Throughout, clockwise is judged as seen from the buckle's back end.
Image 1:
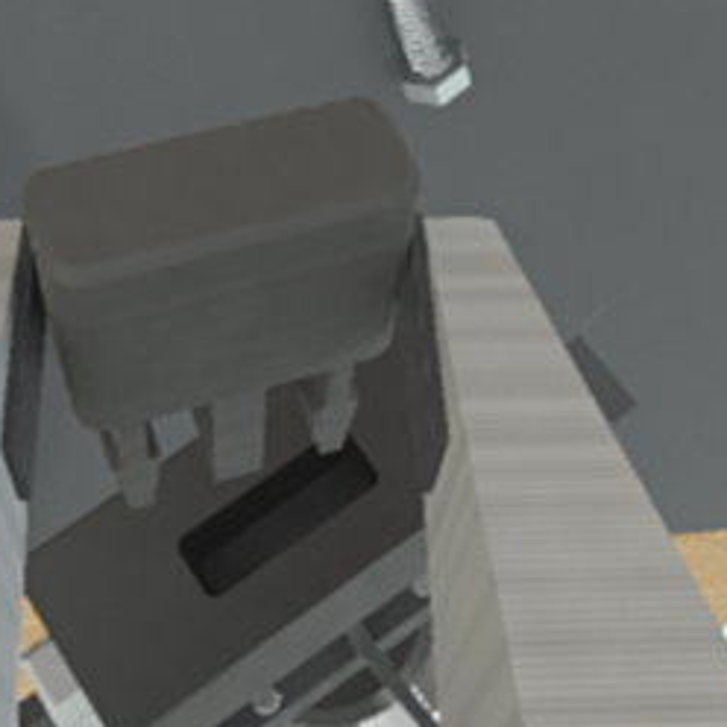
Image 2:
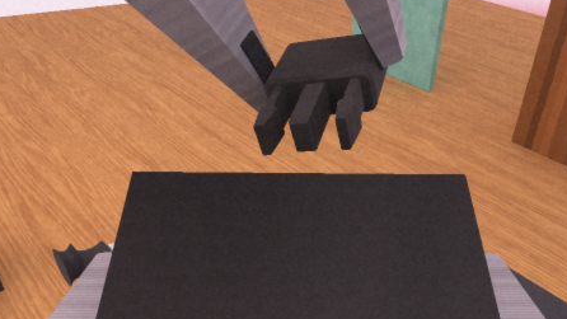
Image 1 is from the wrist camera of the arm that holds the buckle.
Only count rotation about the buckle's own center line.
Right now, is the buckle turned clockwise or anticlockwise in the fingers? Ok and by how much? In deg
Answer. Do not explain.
17° anticlockwise
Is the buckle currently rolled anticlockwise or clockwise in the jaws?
Anticlockwise
